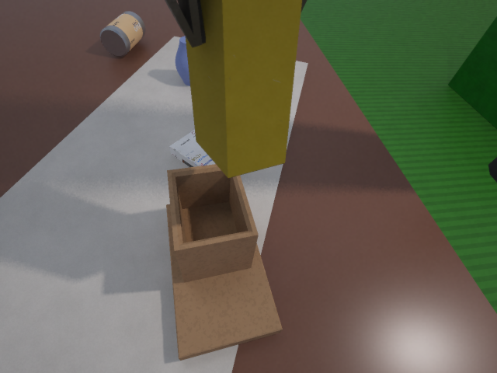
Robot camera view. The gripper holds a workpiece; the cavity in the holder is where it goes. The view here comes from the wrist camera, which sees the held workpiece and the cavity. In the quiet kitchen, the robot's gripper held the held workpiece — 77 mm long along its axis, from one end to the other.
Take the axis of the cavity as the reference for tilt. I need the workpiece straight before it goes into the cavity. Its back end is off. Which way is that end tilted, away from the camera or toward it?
Away from the camera.

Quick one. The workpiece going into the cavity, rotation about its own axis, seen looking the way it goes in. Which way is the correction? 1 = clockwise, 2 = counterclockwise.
1

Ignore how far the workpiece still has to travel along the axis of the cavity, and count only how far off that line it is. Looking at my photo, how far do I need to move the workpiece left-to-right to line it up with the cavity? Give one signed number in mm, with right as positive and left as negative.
-15 mm

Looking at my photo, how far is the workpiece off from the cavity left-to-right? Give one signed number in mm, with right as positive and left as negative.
+15 mm

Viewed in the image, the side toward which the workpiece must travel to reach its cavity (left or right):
Left

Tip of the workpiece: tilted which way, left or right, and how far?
2° to the right

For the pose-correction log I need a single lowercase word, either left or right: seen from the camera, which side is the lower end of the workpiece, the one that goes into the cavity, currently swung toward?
right

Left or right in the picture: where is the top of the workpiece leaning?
Left
